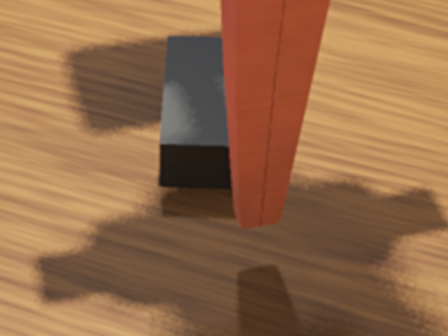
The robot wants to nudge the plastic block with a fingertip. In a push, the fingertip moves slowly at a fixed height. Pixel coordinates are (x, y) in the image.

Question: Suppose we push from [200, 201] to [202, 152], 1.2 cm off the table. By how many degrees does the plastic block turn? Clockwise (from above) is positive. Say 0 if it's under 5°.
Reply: 0
